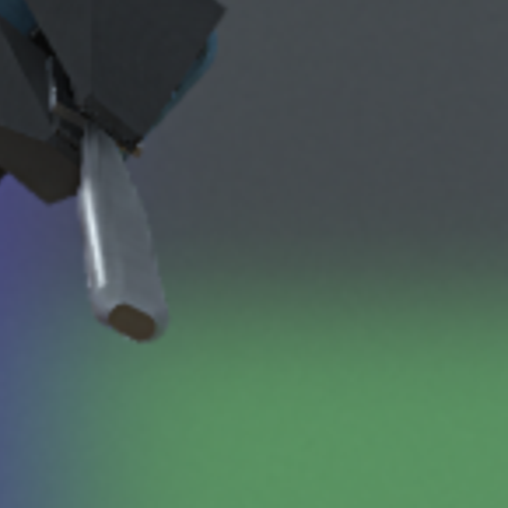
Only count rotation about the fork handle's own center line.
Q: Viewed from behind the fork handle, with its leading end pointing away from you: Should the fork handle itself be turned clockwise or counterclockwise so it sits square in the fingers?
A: counterclockwise

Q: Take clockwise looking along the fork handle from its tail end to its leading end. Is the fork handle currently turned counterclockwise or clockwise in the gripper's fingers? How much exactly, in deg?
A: clockwise, 12°

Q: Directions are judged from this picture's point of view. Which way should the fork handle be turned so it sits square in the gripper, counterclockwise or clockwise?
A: clockwise

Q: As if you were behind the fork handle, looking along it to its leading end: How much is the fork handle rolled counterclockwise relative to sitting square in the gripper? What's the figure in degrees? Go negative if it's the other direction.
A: -12
